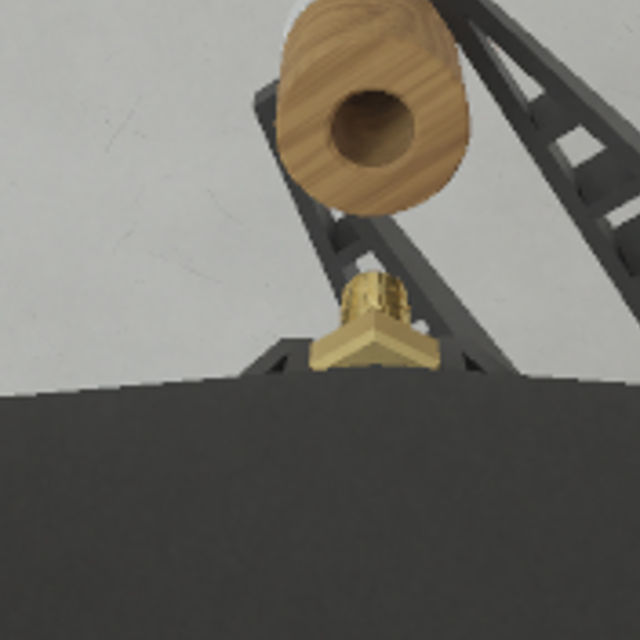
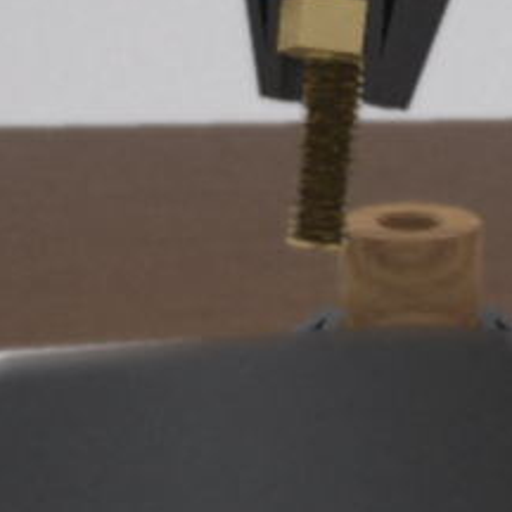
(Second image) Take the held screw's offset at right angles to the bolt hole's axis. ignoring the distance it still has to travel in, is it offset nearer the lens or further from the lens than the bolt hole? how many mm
nearer the lens, 16.6 mm

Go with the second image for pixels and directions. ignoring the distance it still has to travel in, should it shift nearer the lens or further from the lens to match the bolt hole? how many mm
further from the lens, 16.6 mm

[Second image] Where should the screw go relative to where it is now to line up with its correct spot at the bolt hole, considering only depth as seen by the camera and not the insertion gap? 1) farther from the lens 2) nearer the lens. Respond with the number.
1

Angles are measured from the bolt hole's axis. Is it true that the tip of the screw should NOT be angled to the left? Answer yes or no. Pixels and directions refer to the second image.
yes

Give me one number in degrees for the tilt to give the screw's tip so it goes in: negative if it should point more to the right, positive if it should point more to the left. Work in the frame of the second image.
-7.8°

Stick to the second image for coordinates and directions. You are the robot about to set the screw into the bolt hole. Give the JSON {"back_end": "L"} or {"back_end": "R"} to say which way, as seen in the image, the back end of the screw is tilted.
{"back_end": "R"}

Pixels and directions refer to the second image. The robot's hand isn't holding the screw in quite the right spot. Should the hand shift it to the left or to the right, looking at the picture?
It should shift it to the right.

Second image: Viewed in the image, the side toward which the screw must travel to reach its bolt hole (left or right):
Right

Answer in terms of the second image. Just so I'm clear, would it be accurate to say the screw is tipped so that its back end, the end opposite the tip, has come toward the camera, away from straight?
No

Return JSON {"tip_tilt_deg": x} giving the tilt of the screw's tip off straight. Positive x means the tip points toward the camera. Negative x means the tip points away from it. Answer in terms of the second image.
{"tip_tilt_deg": 12.4}
